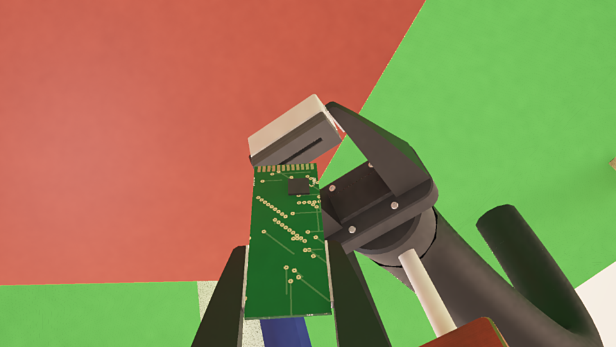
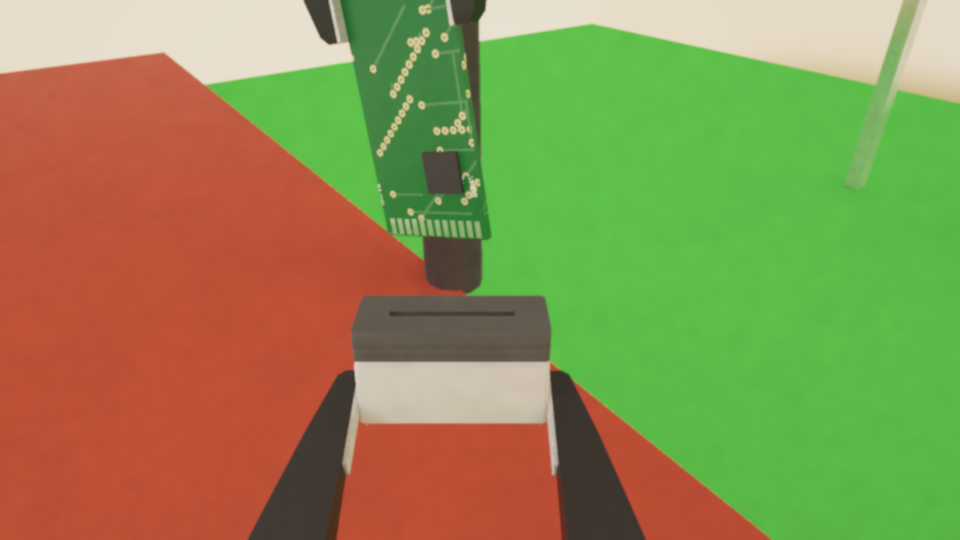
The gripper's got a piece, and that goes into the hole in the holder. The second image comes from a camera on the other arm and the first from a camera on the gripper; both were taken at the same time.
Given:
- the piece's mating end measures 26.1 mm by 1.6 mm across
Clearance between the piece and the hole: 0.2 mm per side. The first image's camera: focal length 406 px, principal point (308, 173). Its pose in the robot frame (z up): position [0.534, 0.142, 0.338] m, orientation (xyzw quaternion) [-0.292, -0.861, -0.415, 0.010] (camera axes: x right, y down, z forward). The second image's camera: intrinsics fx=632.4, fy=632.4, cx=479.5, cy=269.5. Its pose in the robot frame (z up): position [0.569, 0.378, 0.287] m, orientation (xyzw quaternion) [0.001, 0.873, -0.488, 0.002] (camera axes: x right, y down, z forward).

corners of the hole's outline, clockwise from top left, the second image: (390, 310), (515, 310), (515, 315), (388, 315)
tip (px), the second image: (437, 236)

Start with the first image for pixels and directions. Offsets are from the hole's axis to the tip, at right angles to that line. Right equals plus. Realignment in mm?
6.4 mm
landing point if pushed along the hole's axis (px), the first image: (280, 146)
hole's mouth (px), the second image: (452, 313)
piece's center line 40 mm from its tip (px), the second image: (403, 40)
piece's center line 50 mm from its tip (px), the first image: (287, 266)
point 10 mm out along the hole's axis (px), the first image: (301, 168)

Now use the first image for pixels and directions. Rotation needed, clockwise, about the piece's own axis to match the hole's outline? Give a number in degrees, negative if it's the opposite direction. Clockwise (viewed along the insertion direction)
-31

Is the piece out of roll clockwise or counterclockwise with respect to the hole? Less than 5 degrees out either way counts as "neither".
clockwise
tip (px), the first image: (285, 165)
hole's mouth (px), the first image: (297, 154)
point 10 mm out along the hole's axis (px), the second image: (451, 270)
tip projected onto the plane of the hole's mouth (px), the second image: (439, 293)

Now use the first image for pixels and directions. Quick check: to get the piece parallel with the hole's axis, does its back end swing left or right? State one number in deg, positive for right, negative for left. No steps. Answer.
+9

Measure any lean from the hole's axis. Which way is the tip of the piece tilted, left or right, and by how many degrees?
Right, 9 degrees
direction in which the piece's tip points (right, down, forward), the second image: [0.14, 0.92, 0.36]
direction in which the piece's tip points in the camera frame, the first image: [-0.05, -0.68, 0.73]

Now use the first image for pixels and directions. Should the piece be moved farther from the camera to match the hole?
Yes

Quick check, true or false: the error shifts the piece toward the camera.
True

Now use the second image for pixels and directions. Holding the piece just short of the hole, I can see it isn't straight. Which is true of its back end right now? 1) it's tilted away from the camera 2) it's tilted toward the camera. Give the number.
1

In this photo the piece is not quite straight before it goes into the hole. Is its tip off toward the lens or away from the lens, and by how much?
Toward the lens, 4°
